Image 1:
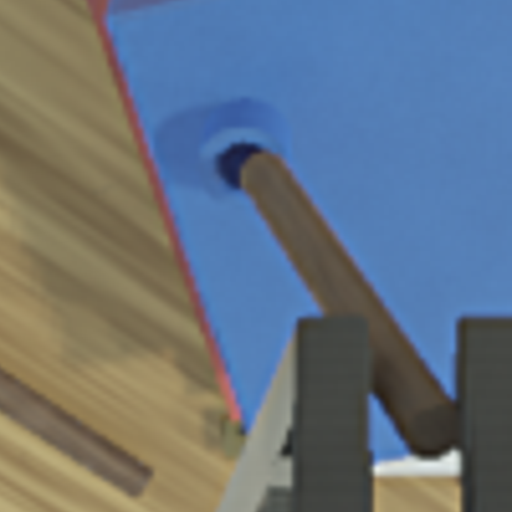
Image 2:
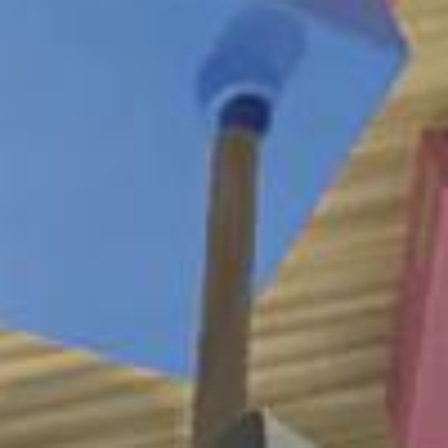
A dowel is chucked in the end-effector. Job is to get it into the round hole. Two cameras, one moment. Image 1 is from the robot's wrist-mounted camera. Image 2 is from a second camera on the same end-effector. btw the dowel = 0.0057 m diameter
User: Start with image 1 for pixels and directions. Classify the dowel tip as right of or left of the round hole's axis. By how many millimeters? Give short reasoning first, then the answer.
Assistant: Tip at (264, 174), round hole at (244, 169)
Gap along the axis ≈ 2.0 mm
Pushed straight in, it lands at (264, 166)
Its miss has a component of 20.5 px right
Scale that way ≈ 8.75 px/mm
Offset = 20.5 / 8.75 = 2.3 mm
Answer: Right, 2.3 mm
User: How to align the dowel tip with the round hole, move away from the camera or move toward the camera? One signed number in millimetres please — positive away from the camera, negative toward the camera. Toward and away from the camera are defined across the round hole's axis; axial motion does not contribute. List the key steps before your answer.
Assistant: Image 1: tip at (264, 174), round hole at (244, 169)
Image 2: tip at (236, 145), round hole at (245, 120)
Let g be the gap along the axis, d the offset away from image 1's camera, and s the offset to the right in image 1
s ≈ 2.3 mm
In image 1 it looks 0.4 mm out along the axis: 0.45 g + 0.89 d - 0.01 s = 0.4
In image 2 it looks 2.4 mm out along the axis: 0.54 g - 0.74 d + 0.4 s = 2.4
Solving: g = 2.0 mm, d = -0.5 mm
Answer: 0.5
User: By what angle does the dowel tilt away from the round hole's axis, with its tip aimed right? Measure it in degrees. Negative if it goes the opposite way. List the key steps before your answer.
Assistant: Tip at (264, 174)
50 mm back along its center line: (415, 402)
If it were straight, that would be at (243, 433)
The difference has a component of 169.2 px right
At about 11.31 px/mm, that's 169.2 / 11.31 = 15.0 mm
Its tail end leans asin(15.0 / 50) = 17° that way, so its tip points left
Answer: -17
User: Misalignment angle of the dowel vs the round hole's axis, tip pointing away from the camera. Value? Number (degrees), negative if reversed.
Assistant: 4
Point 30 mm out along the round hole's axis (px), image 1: (229, 305)
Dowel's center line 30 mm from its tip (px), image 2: (223, 351)
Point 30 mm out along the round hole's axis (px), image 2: (287, 272)
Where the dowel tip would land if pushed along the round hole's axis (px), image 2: (234, 136)
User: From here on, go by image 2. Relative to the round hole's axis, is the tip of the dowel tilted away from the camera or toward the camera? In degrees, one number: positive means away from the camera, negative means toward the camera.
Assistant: -12
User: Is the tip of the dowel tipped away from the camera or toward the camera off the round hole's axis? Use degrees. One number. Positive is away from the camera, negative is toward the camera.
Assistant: -12
